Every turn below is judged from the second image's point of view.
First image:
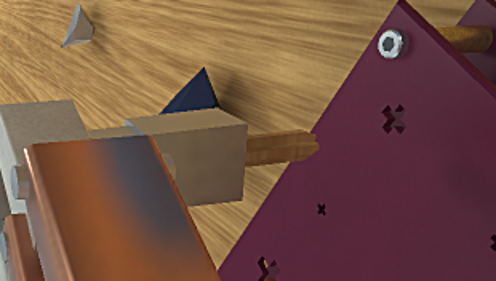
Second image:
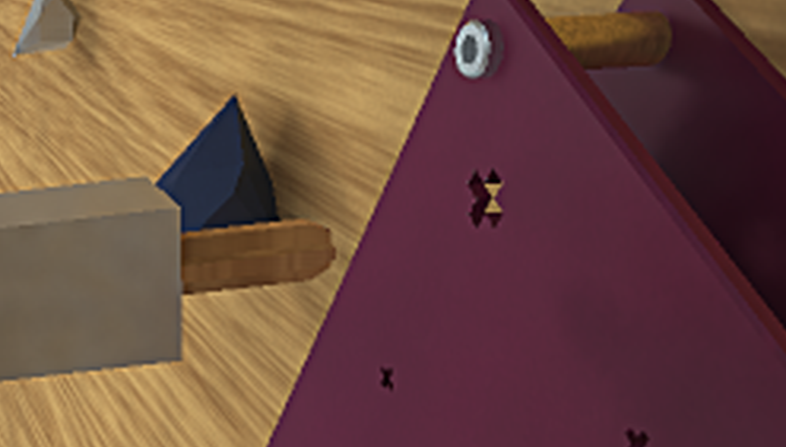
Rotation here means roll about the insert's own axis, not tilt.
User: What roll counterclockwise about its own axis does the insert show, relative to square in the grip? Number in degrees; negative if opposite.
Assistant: 29
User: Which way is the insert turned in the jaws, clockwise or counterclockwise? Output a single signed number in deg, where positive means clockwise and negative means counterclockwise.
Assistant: -29
